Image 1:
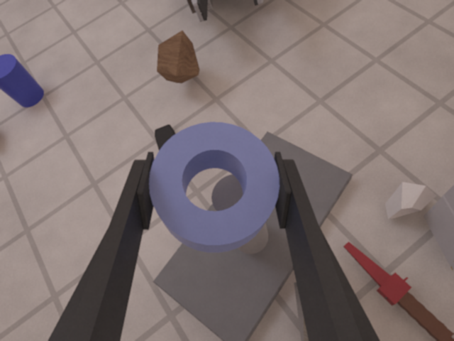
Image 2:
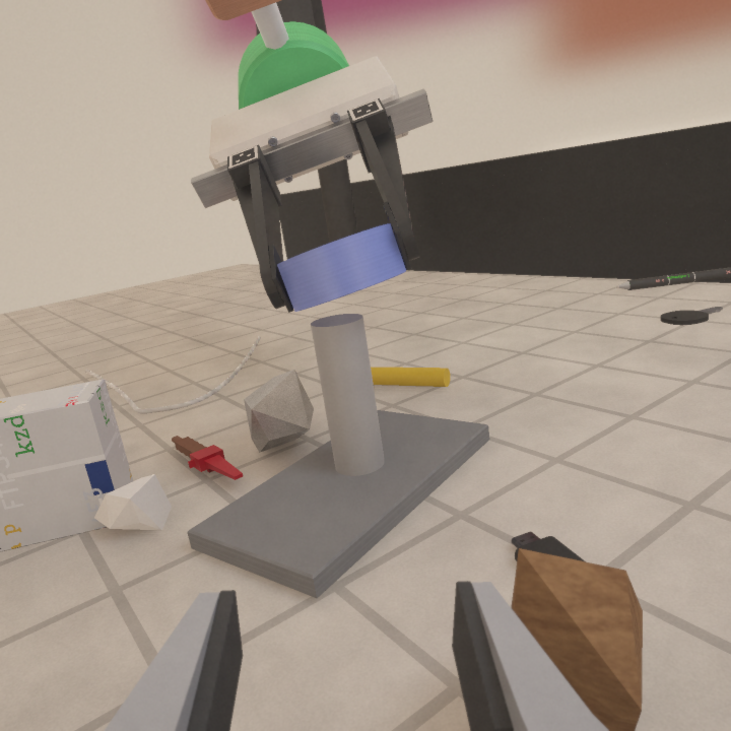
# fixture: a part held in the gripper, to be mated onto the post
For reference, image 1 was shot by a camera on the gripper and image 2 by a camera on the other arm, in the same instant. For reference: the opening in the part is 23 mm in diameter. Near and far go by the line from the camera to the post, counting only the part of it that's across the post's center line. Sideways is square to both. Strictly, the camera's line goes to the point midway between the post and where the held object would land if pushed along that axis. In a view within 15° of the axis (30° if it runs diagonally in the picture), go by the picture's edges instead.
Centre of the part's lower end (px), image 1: [214, 194]
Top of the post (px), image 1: [234, 195]
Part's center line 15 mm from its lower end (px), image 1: [214, 182]
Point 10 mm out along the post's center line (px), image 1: [231, 185]
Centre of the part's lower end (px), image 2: [350, 291]
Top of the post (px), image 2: [336, 320]
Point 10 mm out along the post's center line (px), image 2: [332, 294]
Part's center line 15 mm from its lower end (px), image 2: [337, 254]
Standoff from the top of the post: 9.7 mm
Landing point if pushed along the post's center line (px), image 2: [354, 315]
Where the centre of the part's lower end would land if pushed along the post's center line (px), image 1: [219, 203]
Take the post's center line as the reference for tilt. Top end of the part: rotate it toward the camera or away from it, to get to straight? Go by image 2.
Toward
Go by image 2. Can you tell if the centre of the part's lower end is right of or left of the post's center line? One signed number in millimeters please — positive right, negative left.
7.0
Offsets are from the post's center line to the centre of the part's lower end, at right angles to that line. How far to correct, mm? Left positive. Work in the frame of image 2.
7.0 mm
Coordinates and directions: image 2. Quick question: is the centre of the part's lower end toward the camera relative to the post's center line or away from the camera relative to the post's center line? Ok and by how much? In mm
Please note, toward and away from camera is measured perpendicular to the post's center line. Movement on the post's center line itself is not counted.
Away, 3.0 mm
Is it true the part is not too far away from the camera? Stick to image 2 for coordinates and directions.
No
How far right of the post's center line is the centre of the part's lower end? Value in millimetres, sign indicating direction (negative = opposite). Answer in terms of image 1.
-7.6
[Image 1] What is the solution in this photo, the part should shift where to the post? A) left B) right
B
